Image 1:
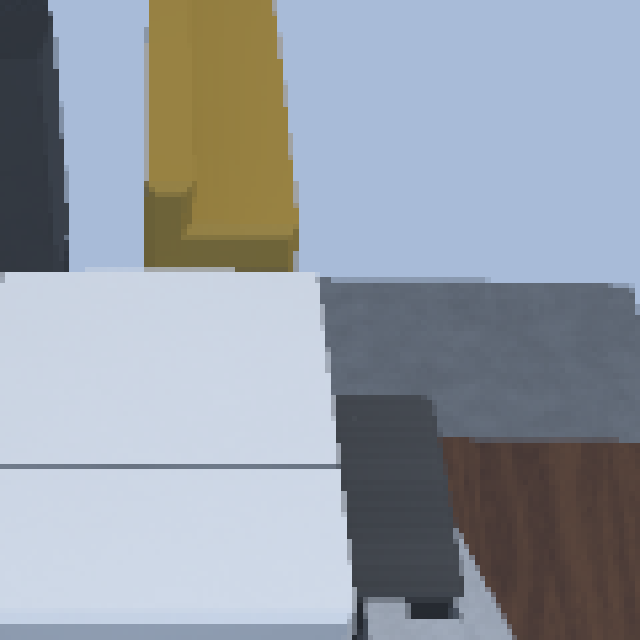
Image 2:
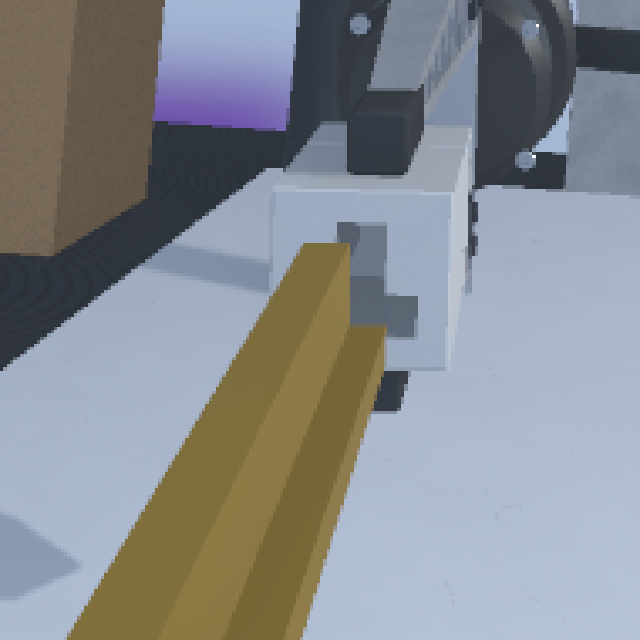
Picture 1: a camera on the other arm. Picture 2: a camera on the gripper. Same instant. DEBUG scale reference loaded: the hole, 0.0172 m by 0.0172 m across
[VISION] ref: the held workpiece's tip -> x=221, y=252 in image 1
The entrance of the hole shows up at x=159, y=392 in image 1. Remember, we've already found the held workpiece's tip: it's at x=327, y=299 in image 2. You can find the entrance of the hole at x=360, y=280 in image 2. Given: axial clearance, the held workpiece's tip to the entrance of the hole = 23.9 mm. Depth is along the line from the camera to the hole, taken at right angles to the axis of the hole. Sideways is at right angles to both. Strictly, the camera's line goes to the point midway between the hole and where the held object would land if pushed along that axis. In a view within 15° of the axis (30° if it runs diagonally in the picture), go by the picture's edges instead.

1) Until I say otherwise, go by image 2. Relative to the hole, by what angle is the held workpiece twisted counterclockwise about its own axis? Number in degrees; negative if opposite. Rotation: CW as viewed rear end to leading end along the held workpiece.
+1
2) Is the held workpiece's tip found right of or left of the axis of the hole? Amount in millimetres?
left, 3.0 mm
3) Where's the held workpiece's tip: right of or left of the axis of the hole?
left
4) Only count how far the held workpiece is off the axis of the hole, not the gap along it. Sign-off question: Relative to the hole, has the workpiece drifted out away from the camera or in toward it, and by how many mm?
In toward the camera, 5.4 mm
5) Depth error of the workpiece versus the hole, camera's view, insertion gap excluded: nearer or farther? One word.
nearer
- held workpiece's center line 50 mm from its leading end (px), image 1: x=211, y=28
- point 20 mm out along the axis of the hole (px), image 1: x=159, y=268
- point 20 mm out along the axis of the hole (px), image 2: x=337, y=334
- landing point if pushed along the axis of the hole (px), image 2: x=356, y=239
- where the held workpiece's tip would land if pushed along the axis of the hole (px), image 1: x=228, y=398
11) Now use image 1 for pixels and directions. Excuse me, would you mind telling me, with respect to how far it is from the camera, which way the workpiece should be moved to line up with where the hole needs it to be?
Nearer the camera
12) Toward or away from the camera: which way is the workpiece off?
Away from the camera
